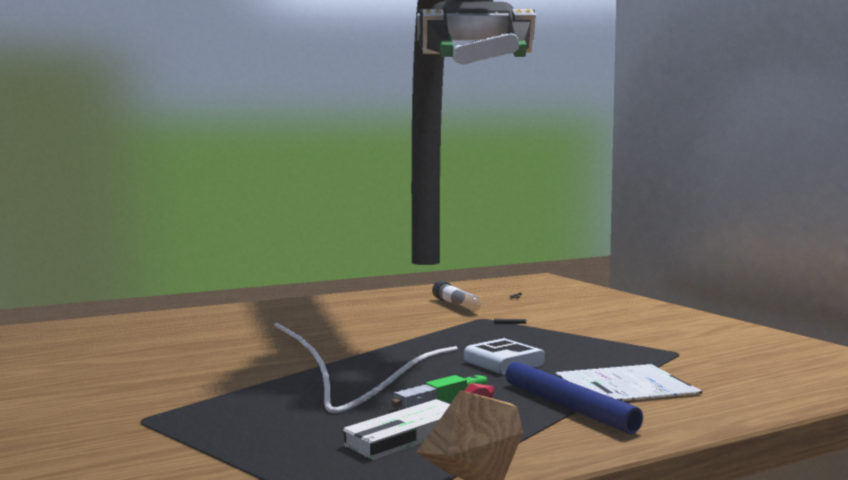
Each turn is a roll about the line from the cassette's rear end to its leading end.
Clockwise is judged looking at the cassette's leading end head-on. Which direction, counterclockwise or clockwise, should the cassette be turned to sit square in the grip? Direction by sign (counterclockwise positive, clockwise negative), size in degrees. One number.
-13
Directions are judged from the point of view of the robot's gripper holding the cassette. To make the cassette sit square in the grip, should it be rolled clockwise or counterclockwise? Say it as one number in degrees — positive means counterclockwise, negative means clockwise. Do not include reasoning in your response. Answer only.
13
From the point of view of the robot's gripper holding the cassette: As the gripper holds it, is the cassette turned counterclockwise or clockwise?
Clockwise
